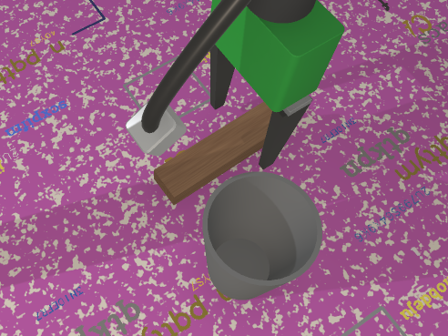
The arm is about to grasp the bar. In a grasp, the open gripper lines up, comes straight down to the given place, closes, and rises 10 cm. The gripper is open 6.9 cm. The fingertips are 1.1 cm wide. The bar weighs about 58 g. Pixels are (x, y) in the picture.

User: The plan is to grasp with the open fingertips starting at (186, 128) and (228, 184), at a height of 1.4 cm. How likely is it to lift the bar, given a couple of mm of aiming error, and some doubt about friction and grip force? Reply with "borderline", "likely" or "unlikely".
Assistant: likely
